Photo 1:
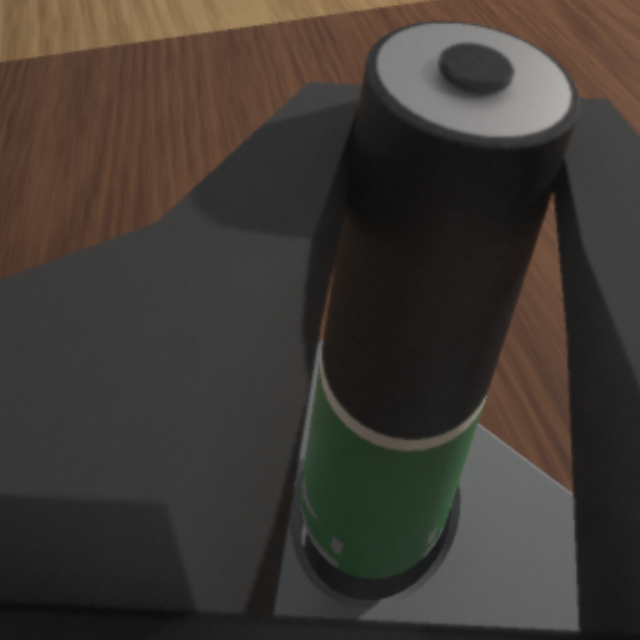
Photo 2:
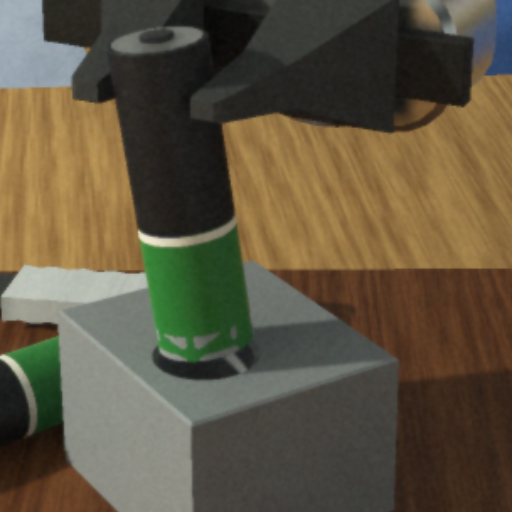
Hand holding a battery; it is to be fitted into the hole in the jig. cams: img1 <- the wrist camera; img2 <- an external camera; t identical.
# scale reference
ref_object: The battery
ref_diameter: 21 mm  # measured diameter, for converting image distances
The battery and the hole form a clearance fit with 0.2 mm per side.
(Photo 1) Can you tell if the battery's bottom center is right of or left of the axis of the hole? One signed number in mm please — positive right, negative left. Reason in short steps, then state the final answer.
Bottom at [376, 487], hole at [376, 500]
Gap along the axis ≈ 3.2 mm
Pushed straight in, it lands at [376, 500]
Its miss has a component of 0.1 px left
Scale that way ≈ 7.13 px/mm
Offset = 0.1 / 7.13 = 0.0 mm
Answer: 0.0

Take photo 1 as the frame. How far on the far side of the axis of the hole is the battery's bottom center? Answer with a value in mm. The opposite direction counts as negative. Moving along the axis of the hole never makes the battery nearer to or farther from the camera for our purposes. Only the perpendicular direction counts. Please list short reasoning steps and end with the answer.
Photo 1: bottom at [376, 487], hole at [376, 500]
Photo 2: bottom at [206, 341], hole at [206, 354]
Let g be the gap along the axis, d the offset away from photo 1's camera, and s the offset to the right in photo 1
s ≈ 0.0 mm
In photo 1 it looks 1.4 mm out along the axis: 0.44 g + 0.9 d = 1.4
In photo 2 it looks 2.8 mm out along the axis: 0.88 g - 0.45 d + 0.15 s = 2.8
Solving: g = 3.2 mm, d = 0.0 mm
Answer: 0.0

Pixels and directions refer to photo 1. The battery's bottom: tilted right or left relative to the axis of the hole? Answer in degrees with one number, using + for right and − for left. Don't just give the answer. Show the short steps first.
Bottom at [376, 487]
50 mm back along its center line: [438, 225]
If it were straight, that would be at [374, 223]
The difference has a component of 63.9 px right
At about 9.28 px/mm, that's 63.9 / 9.28 = 6.9 mm
Its tail end leans asin(6.9 / 50) = 8° that way, so its bottom points left
Answer: -8

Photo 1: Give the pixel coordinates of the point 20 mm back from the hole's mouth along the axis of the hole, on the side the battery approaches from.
[376, 414]

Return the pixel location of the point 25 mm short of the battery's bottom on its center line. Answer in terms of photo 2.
[189, 238]

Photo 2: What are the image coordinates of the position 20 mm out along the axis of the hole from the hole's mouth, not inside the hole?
[205, 273]

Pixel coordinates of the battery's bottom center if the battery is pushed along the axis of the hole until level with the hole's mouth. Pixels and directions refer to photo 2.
[206, 354]
